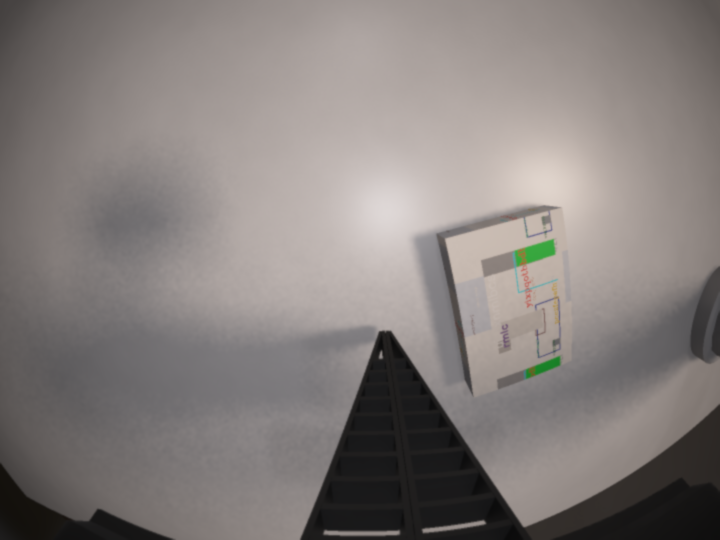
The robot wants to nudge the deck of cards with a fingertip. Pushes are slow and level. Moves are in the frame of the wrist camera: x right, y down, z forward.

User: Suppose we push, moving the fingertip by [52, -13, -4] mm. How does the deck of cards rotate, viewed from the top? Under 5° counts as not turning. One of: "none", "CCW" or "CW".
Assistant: none
